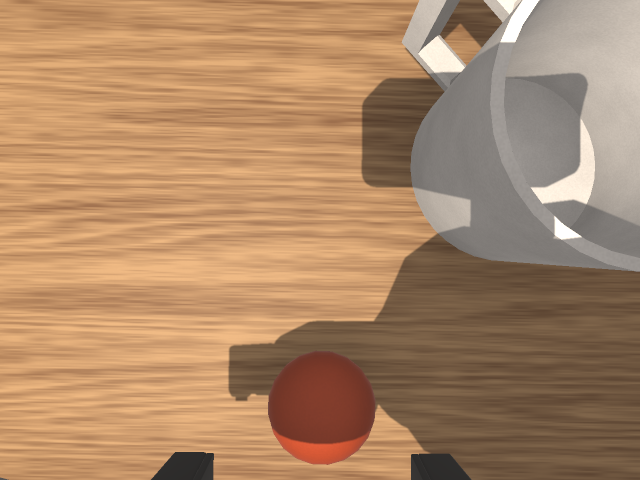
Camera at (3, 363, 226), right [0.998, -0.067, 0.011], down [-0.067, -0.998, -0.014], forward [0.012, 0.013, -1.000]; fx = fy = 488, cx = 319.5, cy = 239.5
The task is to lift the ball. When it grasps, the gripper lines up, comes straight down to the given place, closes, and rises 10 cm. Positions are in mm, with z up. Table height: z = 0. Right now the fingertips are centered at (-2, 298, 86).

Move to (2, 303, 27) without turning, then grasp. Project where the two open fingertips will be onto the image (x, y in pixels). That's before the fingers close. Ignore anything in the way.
(254, 393) and (391, 394)

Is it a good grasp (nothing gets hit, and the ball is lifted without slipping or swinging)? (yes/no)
yes
